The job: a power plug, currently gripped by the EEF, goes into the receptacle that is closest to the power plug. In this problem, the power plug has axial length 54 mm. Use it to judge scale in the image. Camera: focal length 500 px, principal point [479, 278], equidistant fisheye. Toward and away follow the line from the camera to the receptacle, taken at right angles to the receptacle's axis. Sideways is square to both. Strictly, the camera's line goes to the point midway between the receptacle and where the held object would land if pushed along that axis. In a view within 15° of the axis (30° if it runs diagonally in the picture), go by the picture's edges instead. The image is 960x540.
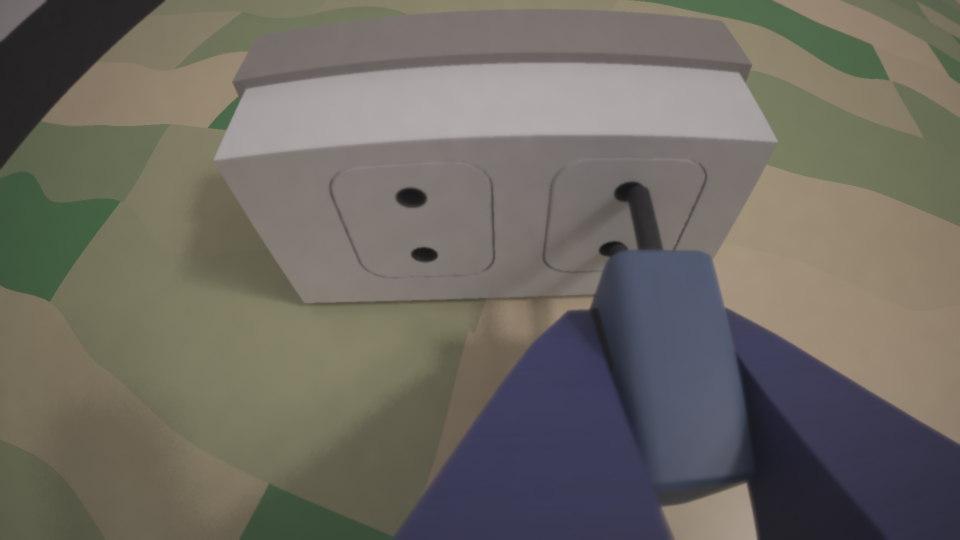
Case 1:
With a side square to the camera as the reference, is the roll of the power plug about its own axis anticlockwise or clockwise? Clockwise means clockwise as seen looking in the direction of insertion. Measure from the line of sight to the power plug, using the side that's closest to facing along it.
clockwise
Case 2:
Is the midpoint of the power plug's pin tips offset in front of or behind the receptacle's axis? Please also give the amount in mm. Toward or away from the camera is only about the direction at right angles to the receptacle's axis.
0 mm
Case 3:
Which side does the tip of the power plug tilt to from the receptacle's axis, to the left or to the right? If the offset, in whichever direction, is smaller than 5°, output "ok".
ok
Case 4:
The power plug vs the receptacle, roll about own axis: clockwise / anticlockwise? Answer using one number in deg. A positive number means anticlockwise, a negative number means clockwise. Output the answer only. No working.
-0.8
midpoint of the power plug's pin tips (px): [627, 221]
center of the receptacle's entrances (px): [620, 222]
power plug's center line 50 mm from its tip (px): [664, 473]
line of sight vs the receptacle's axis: 54.1°
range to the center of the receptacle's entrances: 10.3 cm
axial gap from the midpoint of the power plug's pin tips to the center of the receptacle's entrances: 0 mm
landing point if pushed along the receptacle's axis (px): [627, 220]
